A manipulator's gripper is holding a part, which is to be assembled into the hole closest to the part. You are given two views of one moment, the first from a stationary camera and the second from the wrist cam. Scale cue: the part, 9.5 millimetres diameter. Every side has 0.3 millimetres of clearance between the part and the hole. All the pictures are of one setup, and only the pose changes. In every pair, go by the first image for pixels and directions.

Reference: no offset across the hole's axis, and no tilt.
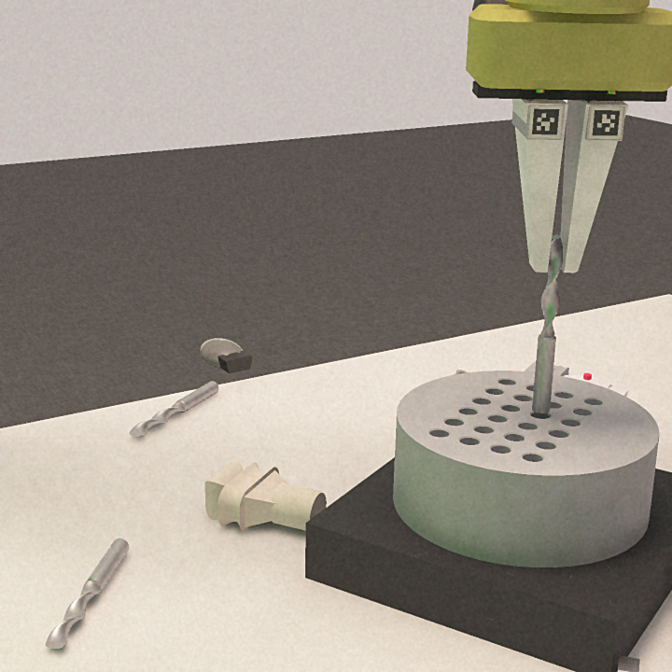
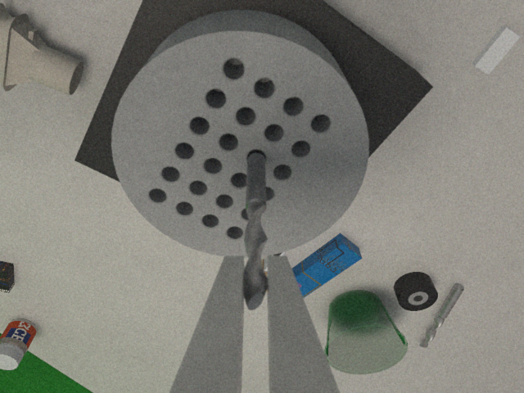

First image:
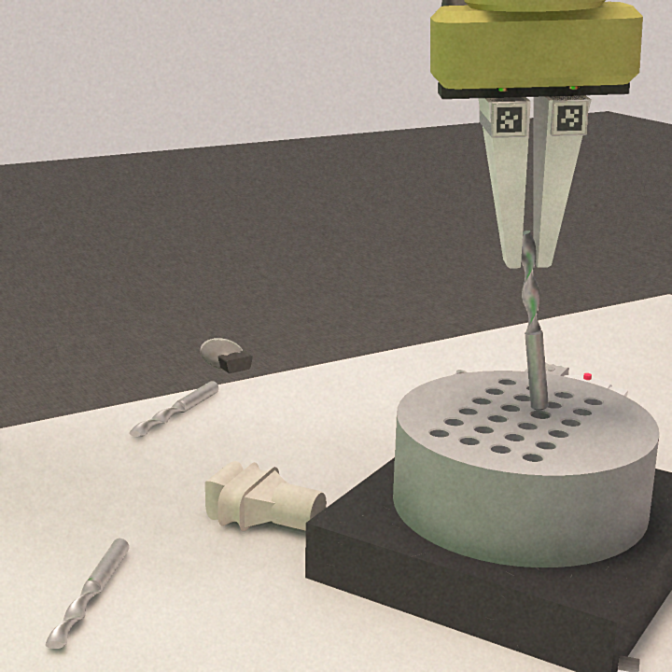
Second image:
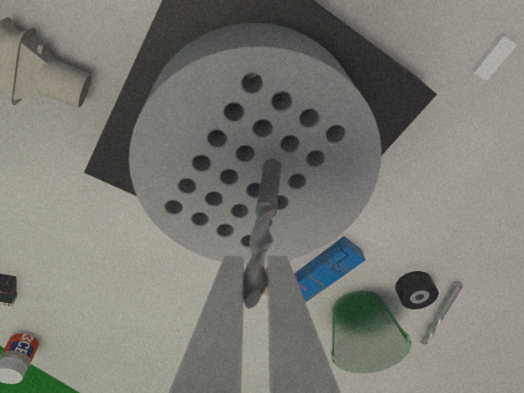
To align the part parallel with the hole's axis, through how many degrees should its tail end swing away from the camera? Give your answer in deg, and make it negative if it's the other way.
-1

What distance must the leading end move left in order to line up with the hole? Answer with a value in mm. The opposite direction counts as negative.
-0.6

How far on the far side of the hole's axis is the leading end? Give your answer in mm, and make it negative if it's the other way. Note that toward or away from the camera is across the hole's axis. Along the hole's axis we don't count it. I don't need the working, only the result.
2.3

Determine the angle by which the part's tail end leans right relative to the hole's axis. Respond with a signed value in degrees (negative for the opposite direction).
-9
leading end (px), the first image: (539, 407)
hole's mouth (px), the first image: (540, 414)
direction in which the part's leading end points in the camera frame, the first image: [0.12, 0.95, 0.28]

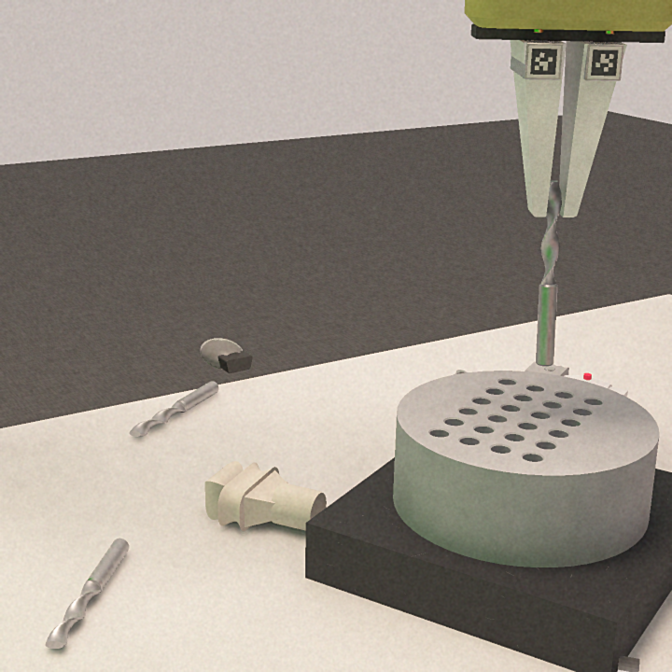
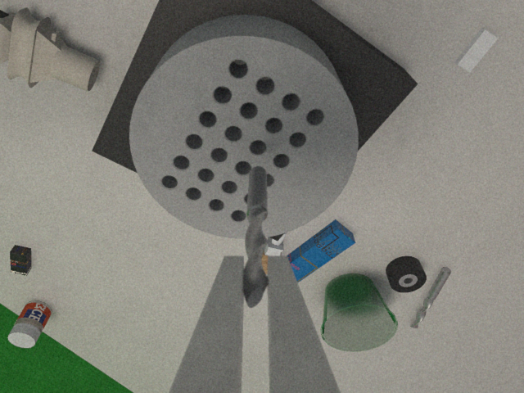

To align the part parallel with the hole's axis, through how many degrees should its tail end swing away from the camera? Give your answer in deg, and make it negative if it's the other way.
-6

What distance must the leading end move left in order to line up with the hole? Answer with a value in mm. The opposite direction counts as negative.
-0.1

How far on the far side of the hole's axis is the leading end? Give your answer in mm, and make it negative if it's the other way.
0.1

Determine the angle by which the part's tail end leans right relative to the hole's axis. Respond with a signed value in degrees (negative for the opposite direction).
-2
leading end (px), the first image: (544, 364)
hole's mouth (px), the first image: (540, 414)
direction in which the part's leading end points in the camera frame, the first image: [-0.01, 0.97, 0.22]
